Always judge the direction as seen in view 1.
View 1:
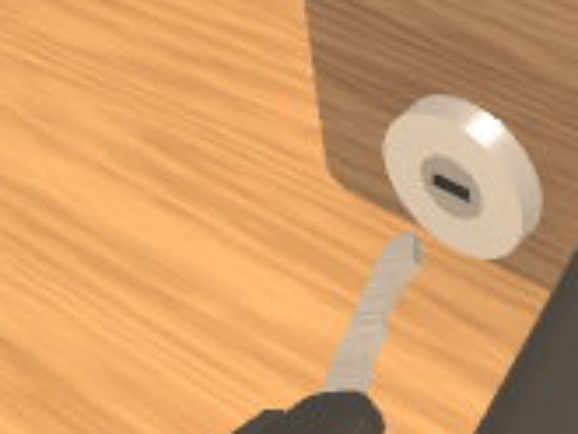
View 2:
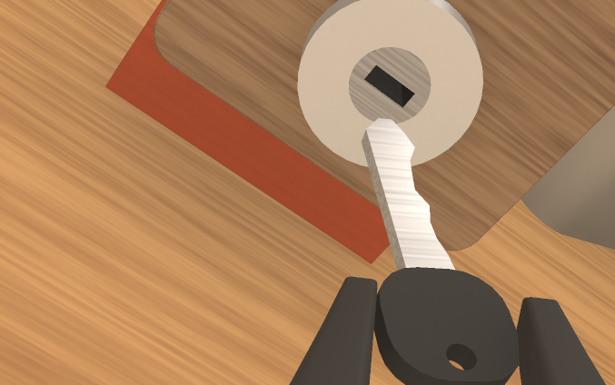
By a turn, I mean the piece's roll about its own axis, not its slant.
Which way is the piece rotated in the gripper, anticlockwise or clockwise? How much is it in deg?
clockwise, 13.2 degrees
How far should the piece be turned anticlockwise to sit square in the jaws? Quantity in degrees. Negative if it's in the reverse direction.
13.2
